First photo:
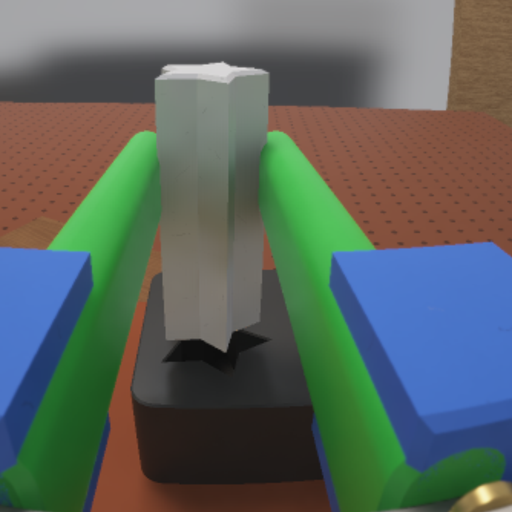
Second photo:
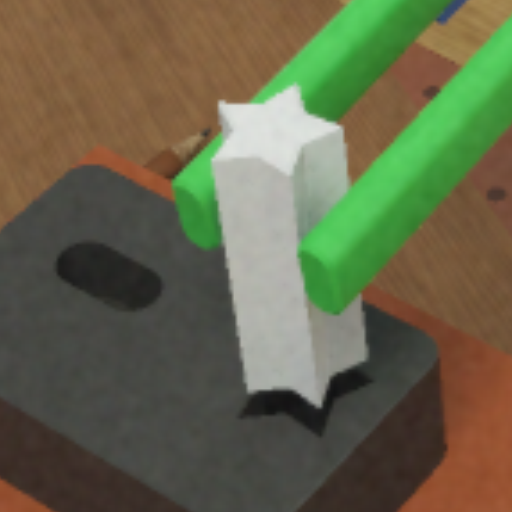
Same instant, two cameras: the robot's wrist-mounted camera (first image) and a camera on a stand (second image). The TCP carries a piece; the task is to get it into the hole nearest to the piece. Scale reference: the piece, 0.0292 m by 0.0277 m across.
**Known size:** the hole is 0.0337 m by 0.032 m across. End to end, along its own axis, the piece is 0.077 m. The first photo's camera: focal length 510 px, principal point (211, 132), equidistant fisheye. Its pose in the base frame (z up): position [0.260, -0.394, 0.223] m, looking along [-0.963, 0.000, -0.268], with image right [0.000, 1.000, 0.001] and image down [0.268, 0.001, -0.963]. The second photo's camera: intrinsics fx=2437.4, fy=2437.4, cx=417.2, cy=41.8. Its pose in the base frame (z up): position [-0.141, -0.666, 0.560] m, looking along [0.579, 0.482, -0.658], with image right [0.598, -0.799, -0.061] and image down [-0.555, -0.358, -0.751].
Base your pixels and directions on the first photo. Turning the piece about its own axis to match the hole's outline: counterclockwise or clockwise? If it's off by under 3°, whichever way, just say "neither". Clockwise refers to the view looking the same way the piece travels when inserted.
neither
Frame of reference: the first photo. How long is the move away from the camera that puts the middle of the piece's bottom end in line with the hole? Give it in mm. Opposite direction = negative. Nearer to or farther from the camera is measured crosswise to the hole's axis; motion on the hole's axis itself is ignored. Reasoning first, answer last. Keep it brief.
The first photo: tip at (209, 325), hole at (212, 340)
The second photo: tip at (303, 364), hole at (300, 381)
Let g be the gap along the axis, d the offset away from the first photo's camera, and s the offset to the right in the first photo
s ≈ -1.0 mm
In the first photo it looks 4.7 mm out along the axis: 0.78 g + 0.63 d = 4.7
In the second photo it looks 3.9 mm out along the axis: 0.66 g - 0.53 d + 0.53 s = 3.9
Solving: g = 6.4 mm, d = -0.4 mm
Final answer: +0.4
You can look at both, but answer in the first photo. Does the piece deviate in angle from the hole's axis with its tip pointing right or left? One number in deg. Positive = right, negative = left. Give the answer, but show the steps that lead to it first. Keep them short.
Tip at (209, 325)
50 mm back along its center line: (208, 171)
If it were straight, that would be at (209, 171)
The difference has a component of 0.7 px left
At about 3.8 px/mm, that's 0.7 / 3.8 = 0.2 mm
Its top leans asin(0.2 / 50) = 0° that way
Final answer: 0
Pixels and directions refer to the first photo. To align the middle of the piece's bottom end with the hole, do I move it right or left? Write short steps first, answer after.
Tip at (209, 325), hole at (212, 340)
Gap along the axis ≈ 6.3 mm
Pushed straight in, it lands at (209, 341)
Its miss has a component of 3.4 px left
Scale that way ≈ 3.23 px/mm
Offset = 3.4 / 3.23 = 1.1 mm
Final answer: Right
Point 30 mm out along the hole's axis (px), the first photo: (212, 258)
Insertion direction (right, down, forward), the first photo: [0.00, 0.96, 0.27]
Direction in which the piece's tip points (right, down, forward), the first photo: [0.00, 0.96, 0.27]
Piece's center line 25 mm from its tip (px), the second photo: (293, 291)
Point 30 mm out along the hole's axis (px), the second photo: (288, 294)
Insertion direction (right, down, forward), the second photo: [0.06, 0.75, 0.66]
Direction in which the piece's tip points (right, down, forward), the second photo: [0.06, 0.75, 0.66]
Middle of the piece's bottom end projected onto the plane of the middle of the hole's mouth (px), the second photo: (305, 381)
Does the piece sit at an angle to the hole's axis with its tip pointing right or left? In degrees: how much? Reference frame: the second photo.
0°
